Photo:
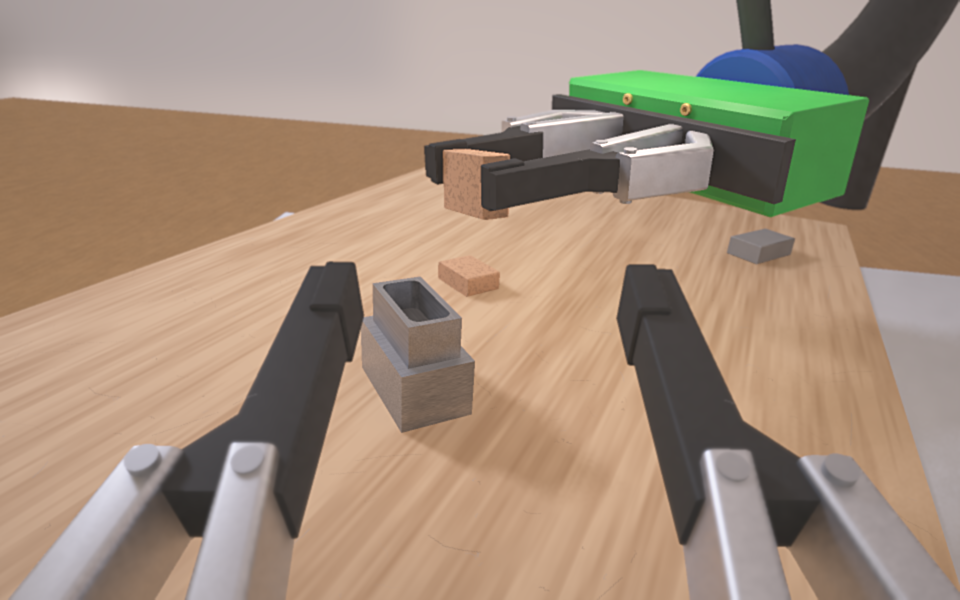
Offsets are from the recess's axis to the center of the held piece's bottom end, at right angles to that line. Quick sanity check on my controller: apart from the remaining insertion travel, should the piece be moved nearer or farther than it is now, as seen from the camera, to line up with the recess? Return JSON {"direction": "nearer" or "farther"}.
{"direction": "nearer"}

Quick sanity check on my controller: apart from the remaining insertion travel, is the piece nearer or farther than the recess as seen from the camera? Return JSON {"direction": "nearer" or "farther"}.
{"direction": "farther"}

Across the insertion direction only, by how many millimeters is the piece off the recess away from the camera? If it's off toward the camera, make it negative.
+11.0 mm

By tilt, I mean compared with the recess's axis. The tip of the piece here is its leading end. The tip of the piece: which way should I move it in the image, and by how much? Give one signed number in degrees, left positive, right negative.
3°

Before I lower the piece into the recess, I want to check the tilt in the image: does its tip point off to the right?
Yes

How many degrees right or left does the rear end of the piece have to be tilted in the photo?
3° right.

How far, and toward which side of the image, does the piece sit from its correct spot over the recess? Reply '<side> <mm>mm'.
right 22.2mm

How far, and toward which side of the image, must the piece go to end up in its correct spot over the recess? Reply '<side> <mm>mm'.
left 22.2mm

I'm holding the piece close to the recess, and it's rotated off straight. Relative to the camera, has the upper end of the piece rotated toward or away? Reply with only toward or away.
away

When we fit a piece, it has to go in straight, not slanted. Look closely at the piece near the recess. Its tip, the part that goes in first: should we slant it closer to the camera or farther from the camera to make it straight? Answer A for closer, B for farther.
B
